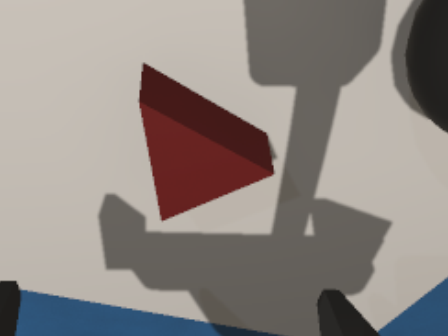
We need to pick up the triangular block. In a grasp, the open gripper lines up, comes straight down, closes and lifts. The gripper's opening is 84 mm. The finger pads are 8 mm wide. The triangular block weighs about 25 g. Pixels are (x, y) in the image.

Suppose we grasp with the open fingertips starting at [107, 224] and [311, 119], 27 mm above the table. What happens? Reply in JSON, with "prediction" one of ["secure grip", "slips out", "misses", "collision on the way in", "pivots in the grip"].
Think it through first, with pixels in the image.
Way in: clear.
Between the pads: nothing. They close 3 mm short of it.
Answer: {"prediction": "misses"}
